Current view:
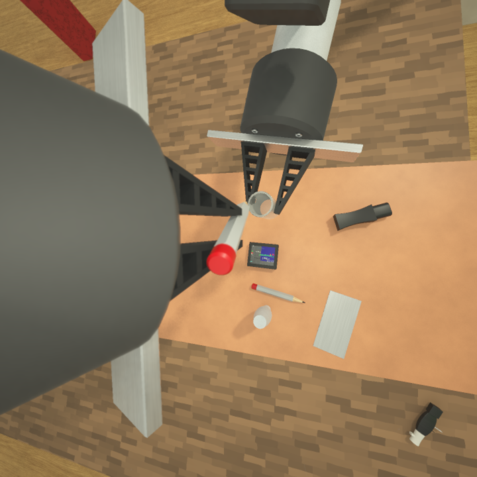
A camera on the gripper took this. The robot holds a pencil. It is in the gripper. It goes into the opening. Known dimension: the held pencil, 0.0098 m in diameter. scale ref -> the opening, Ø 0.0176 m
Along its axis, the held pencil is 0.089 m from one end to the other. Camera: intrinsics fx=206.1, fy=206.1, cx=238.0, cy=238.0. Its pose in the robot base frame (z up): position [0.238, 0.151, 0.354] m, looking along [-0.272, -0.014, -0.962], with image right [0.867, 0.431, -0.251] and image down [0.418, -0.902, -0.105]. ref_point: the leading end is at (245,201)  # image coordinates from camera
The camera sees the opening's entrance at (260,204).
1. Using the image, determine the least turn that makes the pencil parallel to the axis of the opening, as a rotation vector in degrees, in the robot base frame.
[-16, -16, -2]
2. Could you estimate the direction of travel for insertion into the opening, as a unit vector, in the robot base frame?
[-0.02, 0.17, -0.99]
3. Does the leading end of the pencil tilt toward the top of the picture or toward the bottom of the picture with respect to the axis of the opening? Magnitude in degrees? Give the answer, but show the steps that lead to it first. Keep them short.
Leading end at (245,201)
50 mm back along its center line: (235,226)
If it were straight, that would be at (219,190)
The difference has a component of 35.4 px toward the bottom of the picture
At about 1.95 px/mm, that's 35.4 / 1.95 = 18.2 mm
Its tail end leans asin(18.2 / 50) = 21° that way, so its leading end points toward the top of the picture
Answer: up, 21°
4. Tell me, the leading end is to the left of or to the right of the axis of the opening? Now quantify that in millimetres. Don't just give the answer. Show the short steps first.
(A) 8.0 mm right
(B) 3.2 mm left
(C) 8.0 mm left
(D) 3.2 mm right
Leading end at (245,201), opening at (260,204)
Gap along the axis ≈ 13.0 mm
Pushed straight in, it lands at (250,203)
Its miss has a component of 9.8 px left
Scale that way ≈ 1.23 px/mm
Offset = 9.8 / 1.23 = 8.0 mm
Answer: C
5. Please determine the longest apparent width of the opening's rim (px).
23 px
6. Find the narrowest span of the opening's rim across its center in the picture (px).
21 px
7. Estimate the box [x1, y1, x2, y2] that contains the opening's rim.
[249, 192, 271, 215]
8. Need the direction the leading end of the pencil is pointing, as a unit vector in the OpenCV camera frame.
[0.14, -0.42, 0.90]
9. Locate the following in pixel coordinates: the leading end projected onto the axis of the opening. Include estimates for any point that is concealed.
(256,202)
